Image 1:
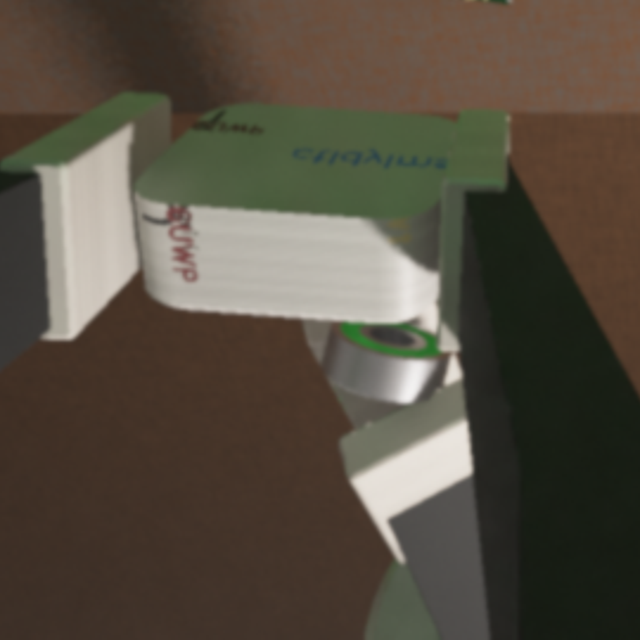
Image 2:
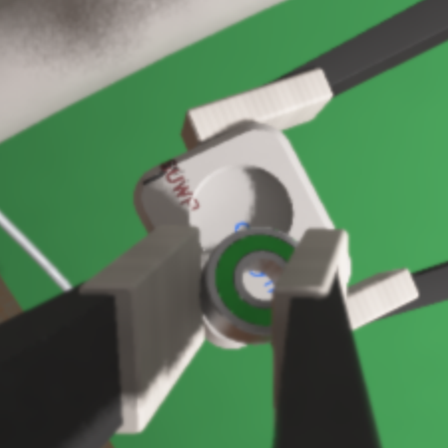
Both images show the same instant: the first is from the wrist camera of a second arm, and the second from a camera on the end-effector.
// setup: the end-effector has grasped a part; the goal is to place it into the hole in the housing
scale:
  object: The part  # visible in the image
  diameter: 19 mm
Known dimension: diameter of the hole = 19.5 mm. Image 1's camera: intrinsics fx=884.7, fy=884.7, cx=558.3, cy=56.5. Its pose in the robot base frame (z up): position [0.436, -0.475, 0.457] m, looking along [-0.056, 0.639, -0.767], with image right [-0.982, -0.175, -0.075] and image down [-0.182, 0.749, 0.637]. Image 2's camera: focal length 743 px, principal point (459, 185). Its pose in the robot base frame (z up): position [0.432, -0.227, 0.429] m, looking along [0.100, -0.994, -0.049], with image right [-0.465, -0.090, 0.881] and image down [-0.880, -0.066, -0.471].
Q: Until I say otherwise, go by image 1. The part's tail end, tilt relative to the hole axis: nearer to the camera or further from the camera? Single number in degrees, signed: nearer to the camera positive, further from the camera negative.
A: 19

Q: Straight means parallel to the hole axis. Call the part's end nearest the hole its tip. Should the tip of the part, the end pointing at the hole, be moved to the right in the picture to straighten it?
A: No

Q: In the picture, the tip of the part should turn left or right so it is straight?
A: left
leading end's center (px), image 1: (393, 336)
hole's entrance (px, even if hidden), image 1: (288, 257)
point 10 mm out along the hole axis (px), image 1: (291, 316)
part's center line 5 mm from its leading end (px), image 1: (384, 368)
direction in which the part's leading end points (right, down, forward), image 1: [0.25, -0.97, 0.04]
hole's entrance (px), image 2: (242, 213)
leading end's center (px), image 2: (254, 290)
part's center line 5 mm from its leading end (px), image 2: (262, 281)
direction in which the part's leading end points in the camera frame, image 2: [-0.48, 0.43, 0.76]
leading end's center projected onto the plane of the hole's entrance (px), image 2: (252, 288)
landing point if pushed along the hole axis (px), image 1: (392, 246)
